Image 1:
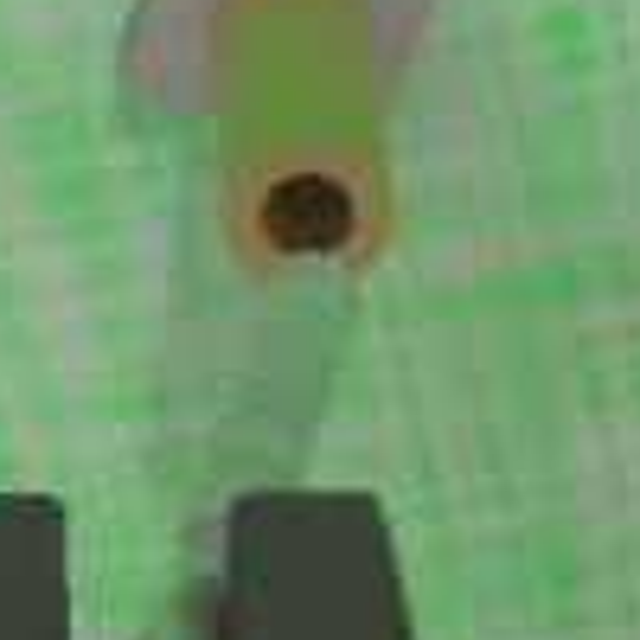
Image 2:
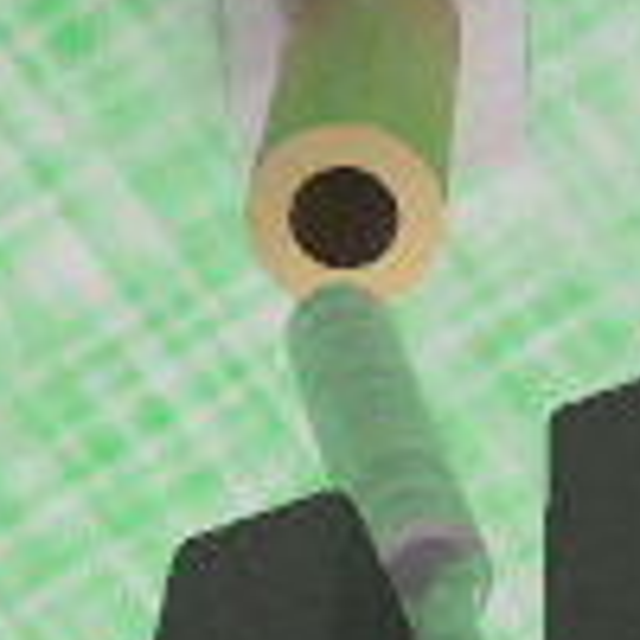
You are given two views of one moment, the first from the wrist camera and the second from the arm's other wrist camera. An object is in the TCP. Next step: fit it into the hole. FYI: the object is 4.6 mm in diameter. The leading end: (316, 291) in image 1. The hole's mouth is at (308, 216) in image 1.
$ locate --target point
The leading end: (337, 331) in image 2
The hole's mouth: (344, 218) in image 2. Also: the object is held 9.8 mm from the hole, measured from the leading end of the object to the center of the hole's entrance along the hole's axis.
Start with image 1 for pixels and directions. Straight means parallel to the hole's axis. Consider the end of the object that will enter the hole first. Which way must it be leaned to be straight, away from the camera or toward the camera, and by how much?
Toward the camera, 2°
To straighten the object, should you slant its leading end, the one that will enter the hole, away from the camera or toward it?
toward
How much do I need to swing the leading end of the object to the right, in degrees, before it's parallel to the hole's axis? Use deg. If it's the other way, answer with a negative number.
-12
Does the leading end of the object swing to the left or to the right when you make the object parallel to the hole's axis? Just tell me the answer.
Left
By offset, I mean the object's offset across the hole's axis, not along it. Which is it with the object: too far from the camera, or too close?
Too close to the camera, 1.1 mm.
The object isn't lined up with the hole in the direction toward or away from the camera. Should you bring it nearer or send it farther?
Farther
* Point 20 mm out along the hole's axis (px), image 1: (325, 416)
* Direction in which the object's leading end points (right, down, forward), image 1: [0.21, -0.40, 0.89]
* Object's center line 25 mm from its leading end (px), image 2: (431, 588)
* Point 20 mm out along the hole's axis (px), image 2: (310, 415)
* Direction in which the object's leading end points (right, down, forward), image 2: [-0.20, -0.20, 0.96]
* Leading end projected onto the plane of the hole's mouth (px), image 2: (352, 239)
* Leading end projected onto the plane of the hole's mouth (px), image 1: (308, 197)
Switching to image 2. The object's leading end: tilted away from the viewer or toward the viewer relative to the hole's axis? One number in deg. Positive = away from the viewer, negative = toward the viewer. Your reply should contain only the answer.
5
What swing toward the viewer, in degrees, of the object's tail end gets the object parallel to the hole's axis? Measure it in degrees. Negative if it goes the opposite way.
-5
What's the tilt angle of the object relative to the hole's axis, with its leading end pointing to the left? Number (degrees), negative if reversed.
11
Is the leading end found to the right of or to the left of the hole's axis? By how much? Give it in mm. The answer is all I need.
Right, 0.5 mm
